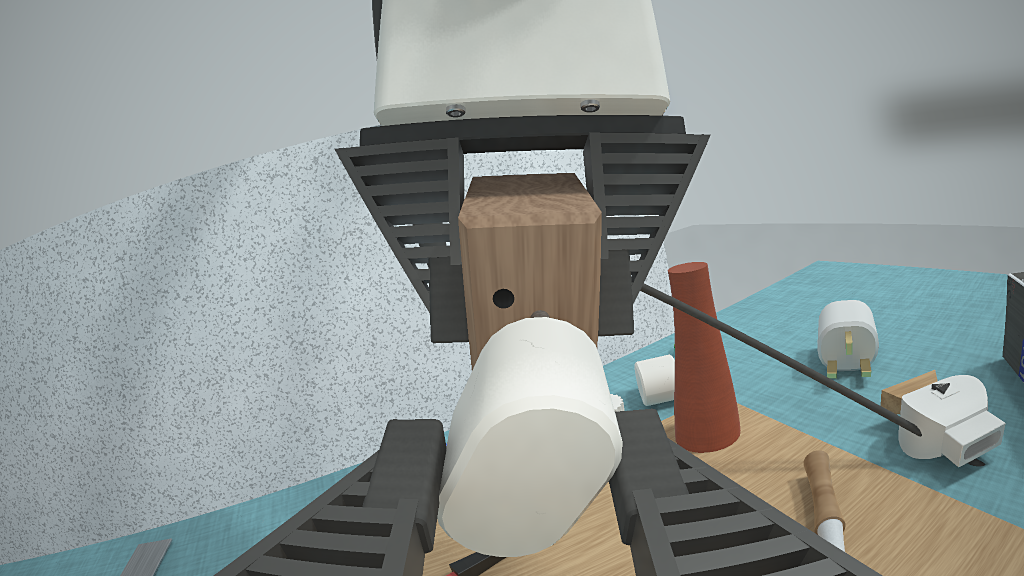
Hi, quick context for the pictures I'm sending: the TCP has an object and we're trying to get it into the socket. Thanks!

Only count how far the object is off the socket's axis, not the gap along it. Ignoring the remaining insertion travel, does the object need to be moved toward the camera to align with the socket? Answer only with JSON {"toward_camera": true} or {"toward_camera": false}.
{"toward_camera": true}

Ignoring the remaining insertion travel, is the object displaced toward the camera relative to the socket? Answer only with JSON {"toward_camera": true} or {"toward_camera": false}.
{"toward_camera": false}

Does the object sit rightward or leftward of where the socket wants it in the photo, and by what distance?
Rightward, 3.8 mm

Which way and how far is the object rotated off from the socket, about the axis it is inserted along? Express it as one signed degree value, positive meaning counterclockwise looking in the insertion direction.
-25°

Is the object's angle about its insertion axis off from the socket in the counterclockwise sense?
No.

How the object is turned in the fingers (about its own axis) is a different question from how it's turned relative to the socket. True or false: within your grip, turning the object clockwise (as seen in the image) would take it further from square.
True
